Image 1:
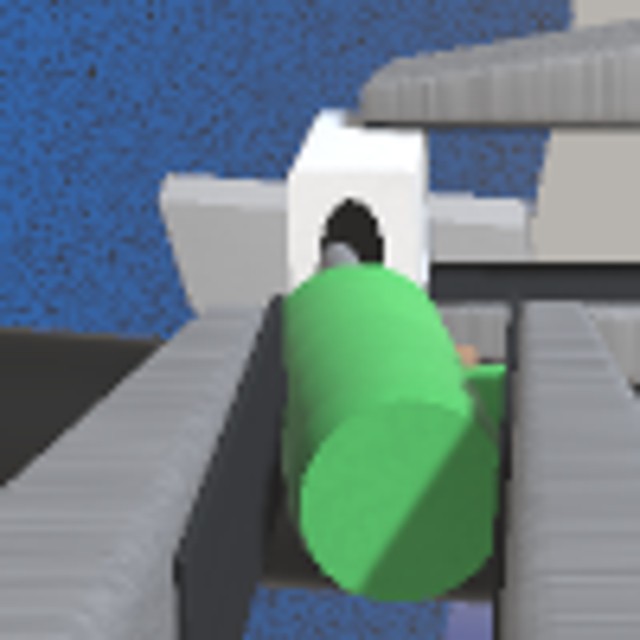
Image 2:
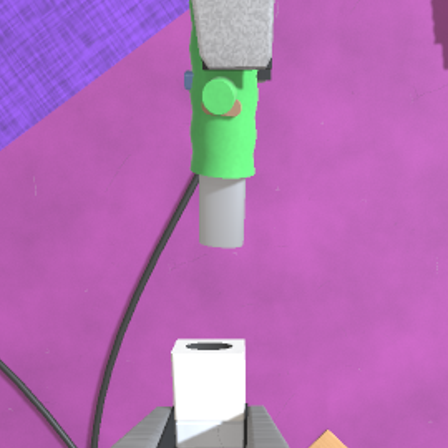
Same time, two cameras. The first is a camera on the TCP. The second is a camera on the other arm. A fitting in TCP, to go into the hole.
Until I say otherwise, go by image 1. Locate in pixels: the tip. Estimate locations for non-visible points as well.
(339, 301)

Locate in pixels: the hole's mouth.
(352, 258)

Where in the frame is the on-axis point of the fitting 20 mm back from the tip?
(362, 372)

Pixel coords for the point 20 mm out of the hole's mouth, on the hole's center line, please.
(328, 330)

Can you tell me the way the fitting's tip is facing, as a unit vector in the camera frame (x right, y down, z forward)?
[-0.23, -0.16, 0.96]

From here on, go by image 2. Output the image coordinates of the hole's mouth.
(209, 346)

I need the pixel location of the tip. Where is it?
(221, 244)

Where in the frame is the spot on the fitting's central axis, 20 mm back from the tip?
(223, 145)

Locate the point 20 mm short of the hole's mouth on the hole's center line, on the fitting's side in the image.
(206, 258)

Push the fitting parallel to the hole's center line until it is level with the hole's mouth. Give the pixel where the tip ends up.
(223, 347)

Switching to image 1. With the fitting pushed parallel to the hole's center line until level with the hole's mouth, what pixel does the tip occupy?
(365, 221)

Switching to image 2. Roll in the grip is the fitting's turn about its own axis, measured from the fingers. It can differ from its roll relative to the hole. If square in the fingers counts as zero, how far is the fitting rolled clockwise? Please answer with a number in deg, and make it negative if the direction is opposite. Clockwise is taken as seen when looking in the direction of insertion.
0

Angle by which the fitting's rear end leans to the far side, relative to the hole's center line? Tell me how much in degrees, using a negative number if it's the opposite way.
-10

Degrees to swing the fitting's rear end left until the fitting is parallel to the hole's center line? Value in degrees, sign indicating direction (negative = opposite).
2

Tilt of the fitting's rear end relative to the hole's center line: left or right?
right

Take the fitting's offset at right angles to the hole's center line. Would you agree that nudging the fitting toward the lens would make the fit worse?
Yes

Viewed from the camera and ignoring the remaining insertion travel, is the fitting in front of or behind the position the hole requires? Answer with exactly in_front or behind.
in_front
